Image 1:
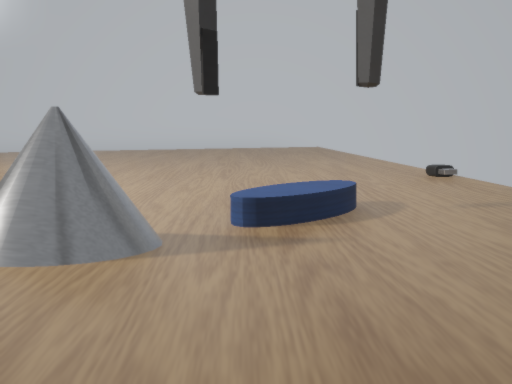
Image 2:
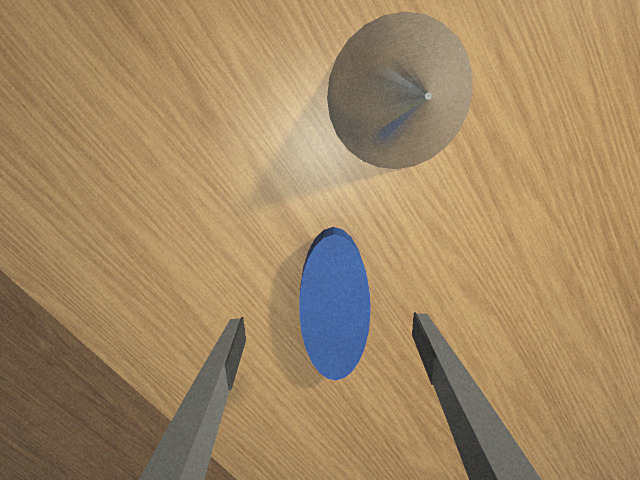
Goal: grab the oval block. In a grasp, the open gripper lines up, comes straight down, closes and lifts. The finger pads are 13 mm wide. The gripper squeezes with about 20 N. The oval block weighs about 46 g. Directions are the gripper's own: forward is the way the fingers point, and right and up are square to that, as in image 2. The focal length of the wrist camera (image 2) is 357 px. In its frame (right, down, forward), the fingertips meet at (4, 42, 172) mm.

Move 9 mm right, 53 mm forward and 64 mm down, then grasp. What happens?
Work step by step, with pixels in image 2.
Open fingertips: (282, 359) and (399, 356)
Their height above the table: 8 mm
Way in: clear.
The fingers overlap it by 5 mm from their tips.
Width at the pads: 34 mm
Once gripped, the pads press on it about 20° from head-on.
Weight: about 46 g
Center of mass: (334, 308), 39 mm horizontally from the middle of where it's gripped
The pads can hold that.
Answer: It's held firmly, and lifts cleanly.

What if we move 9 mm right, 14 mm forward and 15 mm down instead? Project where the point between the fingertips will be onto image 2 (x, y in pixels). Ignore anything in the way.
(345, 333)

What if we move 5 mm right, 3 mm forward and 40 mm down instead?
(338, 384)

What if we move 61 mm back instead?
(333, 438)

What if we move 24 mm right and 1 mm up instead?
(378, 323)
